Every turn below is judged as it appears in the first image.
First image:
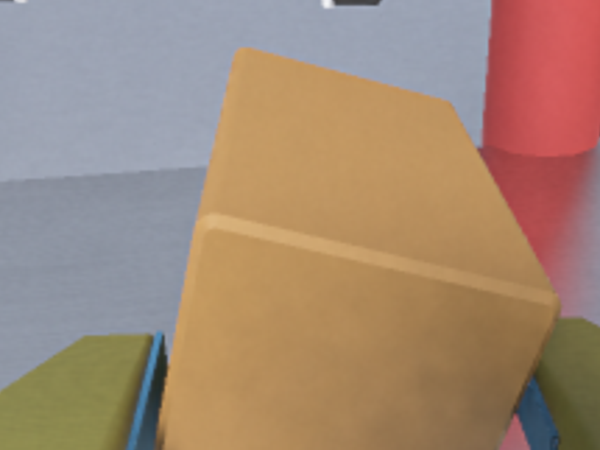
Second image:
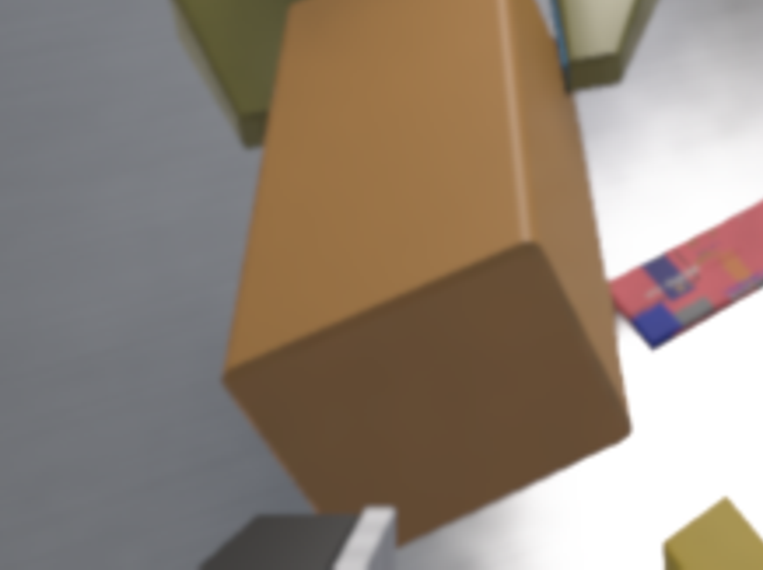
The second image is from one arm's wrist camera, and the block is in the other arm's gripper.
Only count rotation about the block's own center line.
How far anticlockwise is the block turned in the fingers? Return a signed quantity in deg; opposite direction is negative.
-16
